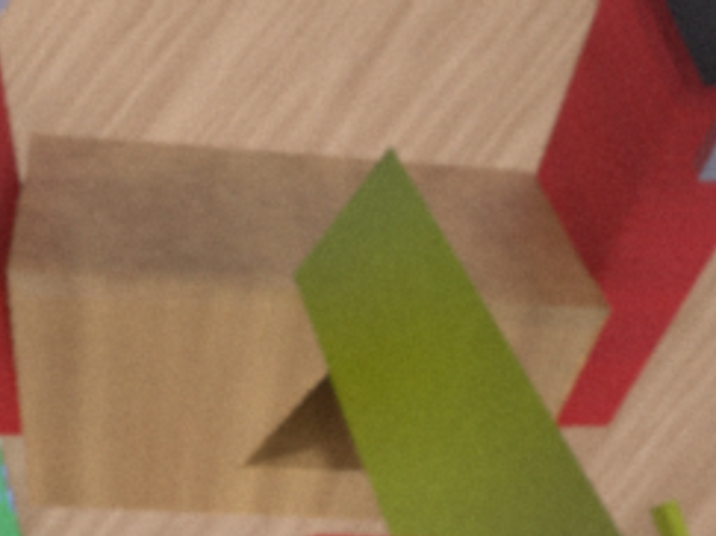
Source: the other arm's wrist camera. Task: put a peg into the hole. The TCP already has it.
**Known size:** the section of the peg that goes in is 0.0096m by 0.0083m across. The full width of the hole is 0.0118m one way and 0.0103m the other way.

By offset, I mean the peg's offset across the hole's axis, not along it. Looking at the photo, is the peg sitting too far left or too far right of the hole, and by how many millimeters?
Too far right, 7.4 mm
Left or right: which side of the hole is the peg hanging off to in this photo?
right
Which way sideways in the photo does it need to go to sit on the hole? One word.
left
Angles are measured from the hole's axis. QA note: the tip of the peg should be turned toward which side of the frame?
Right
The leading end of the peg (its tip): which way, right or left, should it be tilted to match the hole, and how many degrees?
Right, 5°
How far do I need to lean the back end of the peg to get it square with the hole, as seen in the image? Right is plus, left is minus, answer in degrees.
-5°
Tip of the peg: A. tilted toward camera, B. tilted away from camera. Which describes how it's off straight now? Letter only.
A
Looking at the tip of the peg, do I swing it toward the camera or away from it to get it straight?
Away
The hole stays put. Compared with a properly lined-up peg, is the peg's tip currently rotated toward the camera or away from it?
The tip is rotated 2° toward the camera.
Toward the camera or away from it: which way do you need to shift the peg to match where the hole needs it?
Away
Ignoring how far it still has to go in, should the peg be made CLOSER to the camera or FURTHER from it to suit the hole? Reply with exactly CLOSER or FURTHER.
FURTHER
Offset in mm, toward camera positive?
17.2 mm
